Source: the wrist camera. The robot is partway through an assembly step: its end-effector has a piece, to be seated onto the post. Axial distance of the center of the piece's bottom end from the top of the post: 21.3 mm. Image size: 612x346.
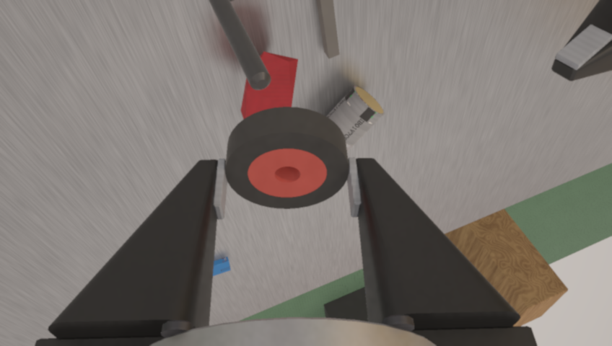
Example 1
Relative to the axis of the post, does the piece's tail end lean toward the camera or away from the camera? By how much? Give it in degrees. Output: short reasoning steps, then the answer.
Leading end at (287, 147)
10 mm back along its center line: (287, 177)
If it were straight, that would be at (300, 175)
The difference has a component of 2.3 px toward the camera
At about 2.24 px/mm, that's 2.3 / 2.24 = 1.0 mm
Its tail end leans asin(1.0 / 10) = 6° that way, so its leading end points away from the camera
Answer: Toward, 6°

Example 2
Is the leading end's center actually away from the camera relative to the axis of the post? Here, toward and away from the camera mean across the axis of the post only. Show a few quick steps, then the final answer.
Leading end at (287, 147), post at (262, 84)
Gap along the axis ≈ 21.3 mm
Pushed straight on, it lands at (261, 96)
Its miss has a component of 10.6 px away from the camera
Scale that way ≈ 2.53 px/mm
Offset = 10.6 / 2.53 = 4.2 mm
Answer: Yes

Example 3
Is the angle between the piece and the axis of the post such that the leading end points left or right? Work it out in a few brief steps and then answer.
Leading end at (287, 147)
10 mm back along its center line: (287, 177)
If it were straight, that would be at (300, 175)
The difference has a component of 12.8 px left
At about 3.93 px/mm, that's 12.8 / 3.93 = 3.3 mm
Its tail end leans asin(3.3 / 10) = 19° that way, so its leading end points right
Answer: Right
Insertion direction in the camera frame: [-0.38, -0.73, 0.56]
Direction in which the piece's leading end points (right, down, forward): [-0.04, -0.79, 0.62]
